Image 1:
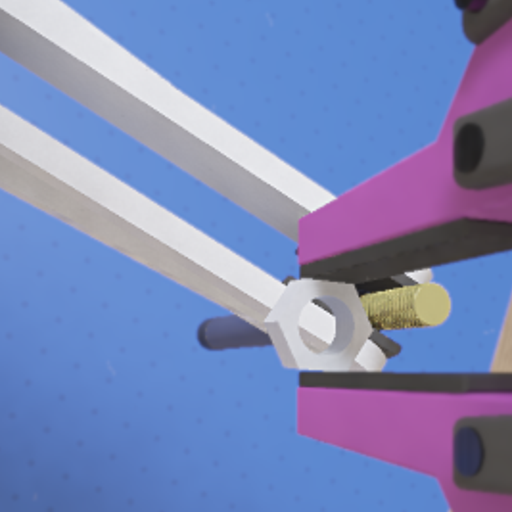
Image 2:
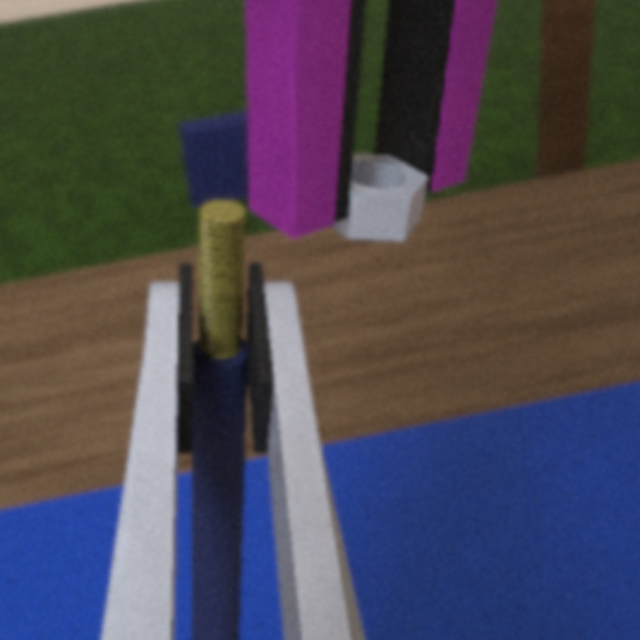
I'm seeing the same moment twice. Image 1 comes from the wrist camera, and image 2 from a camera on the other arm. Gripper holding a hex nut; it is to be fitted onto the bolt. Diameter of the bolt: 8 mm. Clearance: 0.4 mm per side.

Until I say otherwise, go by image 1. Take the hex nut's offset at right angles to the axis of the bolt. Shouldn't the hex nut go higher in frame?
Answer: Yes
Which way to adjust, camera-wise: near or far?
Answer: Far.
